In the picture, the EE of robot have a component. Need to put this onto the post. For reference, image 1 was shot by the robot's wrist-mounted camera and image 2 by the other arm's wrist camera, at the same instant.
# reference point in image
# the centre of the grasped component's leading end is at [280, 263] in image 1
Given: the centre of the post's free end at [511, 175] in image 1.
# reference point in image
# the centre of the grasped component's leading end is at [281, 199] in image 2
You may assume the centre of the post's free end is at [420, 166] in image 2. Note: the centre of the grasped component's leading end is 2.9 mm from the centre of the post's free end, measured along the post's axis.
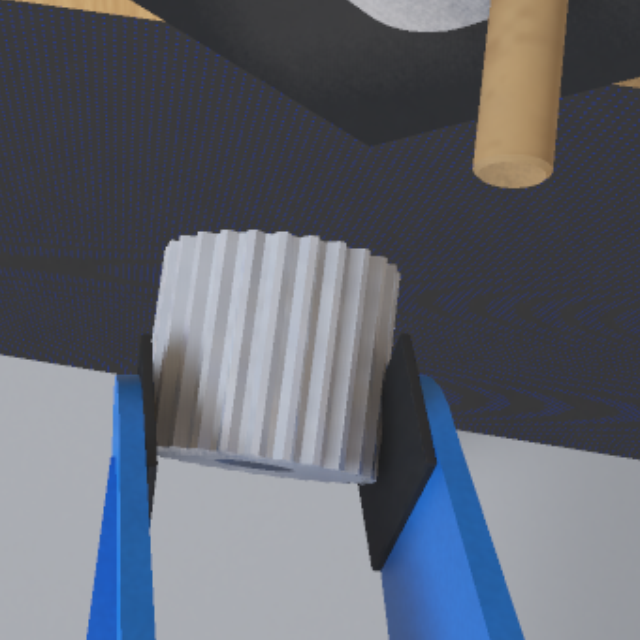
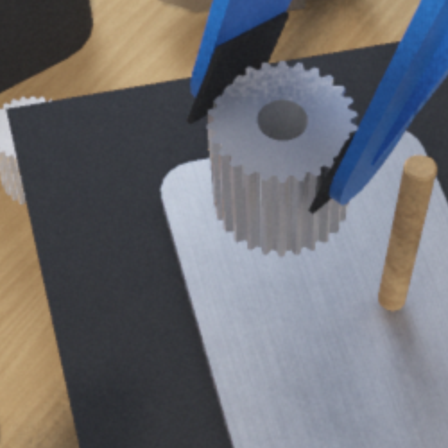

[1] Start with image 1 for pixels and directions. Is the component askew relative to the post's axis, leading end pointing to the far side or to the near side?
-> near side

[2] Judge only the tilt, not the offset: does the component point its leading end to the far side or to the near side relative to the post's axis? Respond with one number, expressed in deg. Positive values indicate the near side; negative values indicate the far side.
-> 4

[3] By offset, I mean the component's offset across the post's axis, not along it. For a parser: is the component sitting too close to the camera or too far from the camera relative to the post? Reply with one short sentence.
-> It is too far from the camera.

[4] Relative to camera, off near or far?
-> Far

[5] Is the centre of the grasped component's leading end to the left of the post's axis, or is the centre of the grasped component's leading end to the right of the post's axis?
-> left
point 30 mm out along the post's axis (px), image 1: [478, 520]
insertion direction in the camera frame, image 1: [0.17, -0.96, 0.22]
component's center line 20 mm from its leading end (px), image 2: [282, 127]
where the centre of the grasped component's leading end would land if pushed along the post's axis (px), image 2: [280, 209]
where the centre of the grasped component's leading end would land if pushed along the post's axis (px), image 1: [284, 238]
